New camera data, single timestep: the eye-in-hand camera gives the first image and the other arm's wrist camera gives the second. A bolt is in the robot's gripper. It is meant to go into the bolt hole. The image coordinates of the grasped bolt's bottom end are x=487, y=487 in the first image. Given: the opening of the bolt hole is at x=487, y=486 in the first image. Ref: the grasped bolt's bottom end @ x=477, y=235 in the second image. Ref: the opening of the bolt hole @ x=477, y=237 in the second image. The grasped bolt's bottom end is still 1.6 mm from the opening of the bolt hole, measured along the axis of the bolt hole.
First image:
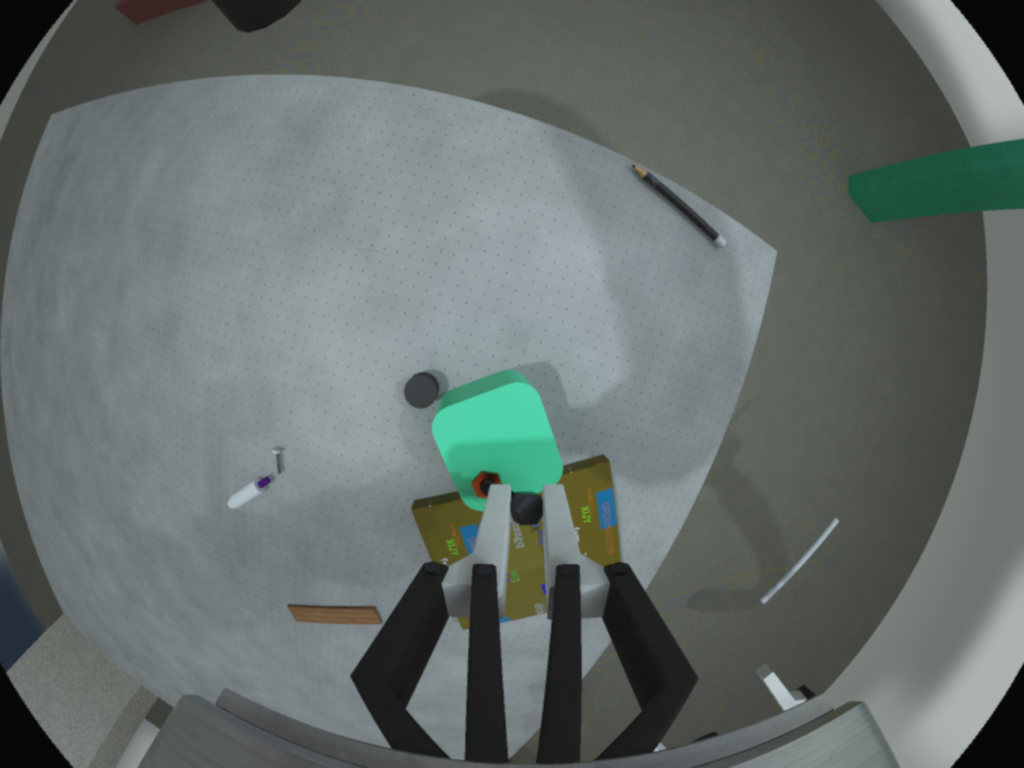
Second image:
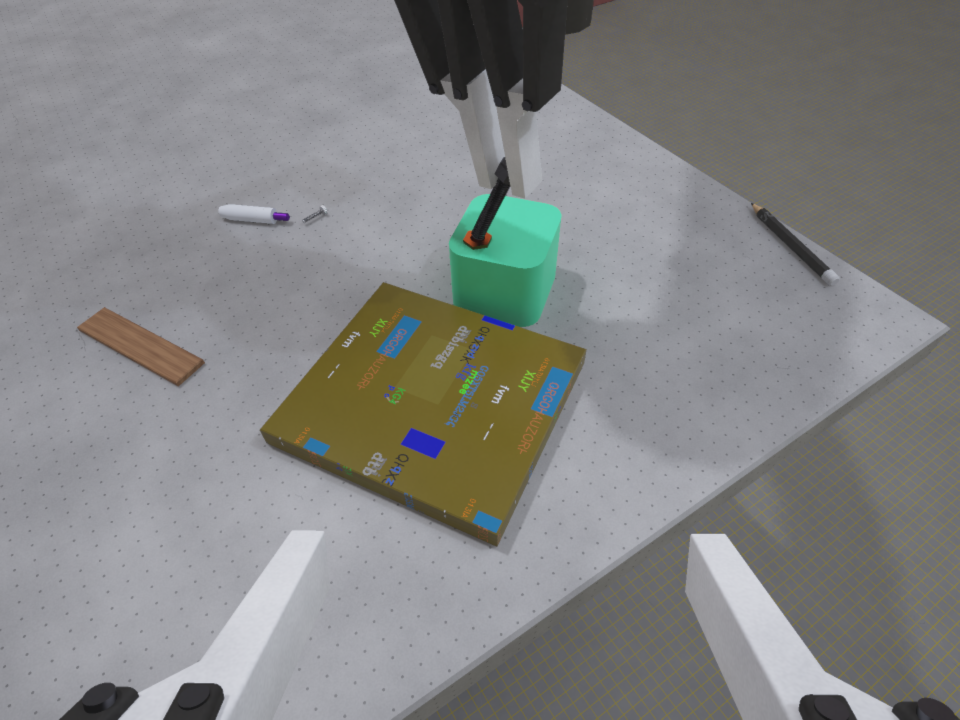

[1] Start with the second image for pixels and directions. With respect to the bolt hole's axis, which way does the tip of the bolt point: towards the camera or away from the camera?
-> away

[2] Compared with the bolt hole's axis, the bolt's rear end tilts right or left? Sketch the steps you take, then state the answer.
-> Tip at x=477, y=235
30 mm back along its center line: x=498, y=193
If it were straight, that would be at x=476, y=189
The difference has a component of 22.3 px right
At about 1.91 px/mm, that's 22.3 / 1.91 = 11.7 mm
Its rear end leans asin(11.7 / 30) = 23° that way, so its tip points left
Final answer: right

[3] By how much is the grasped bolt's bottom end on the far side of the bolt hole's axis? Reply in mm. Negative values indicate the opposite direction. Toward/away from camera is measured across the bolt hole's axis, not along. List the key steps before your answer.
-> The second image: tip at x=477, y=235, bolt hole at x=477, y=237
The first image: tip at x=487, y=487, bolt hole at x=487, y=486
Let g be the gap along the axis, d the offset away from the second image's camera, and s the offset to the right in the second image
s ≈ -0.1 mm
In the second image it looks 1.3 mm out along the axis: 0.78 g + 0.62 d = 1.3
In the first image it looks 0.7 mm out along the axis: 0.44 g - 0.73 d - 0.52 s = 0.7
Solving: g = 1.6 mm, d = 0.1 mm
Final answer: 0.1
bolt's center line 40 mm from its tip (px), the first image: x=522, y=505
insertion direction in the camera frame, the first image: [-0.11, -0.17, 0.98]
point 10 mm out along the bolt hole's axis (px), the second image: x=477, y=223
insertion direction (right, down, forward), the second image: [0.02, 0.64, 0.77]
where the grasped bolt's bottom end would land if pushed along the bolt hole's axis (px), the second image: x=477, y=237
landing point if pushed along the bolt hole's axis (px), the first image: x=487, y=486
